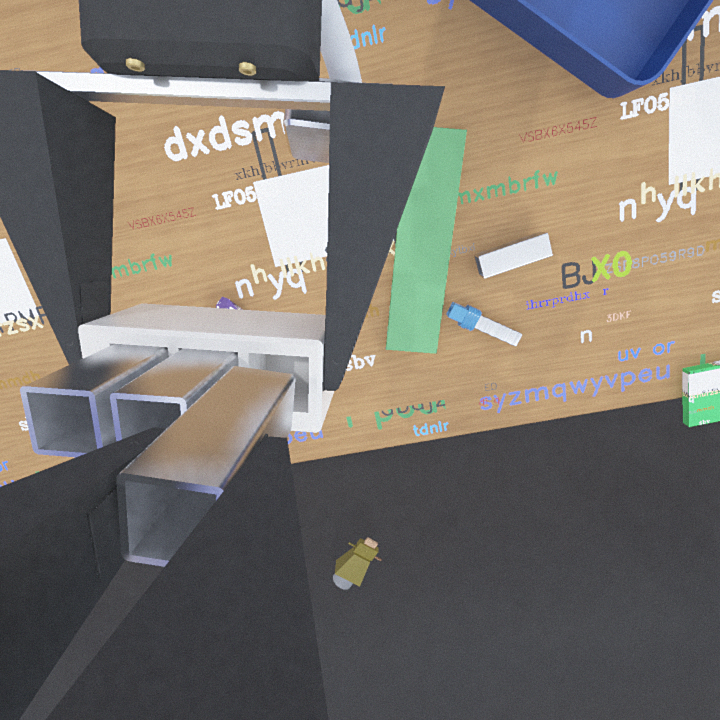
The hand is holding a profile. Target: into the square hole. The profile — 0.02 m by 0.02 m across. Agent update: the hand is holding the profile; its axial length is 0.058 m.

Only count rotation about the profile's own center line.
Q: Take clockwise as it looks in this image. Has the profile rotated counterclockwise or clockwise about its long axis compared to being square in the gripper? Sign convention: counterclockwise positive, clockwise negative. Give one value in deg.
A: -4.4
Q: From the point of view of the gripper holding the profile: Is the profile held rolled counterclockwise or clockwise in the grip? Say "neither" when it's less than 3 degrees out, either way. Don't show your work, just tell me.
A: clockwise
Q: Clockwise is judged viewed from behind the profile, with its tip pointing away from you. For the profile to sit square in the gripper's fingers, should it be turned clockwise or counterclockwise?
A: counterclockwise
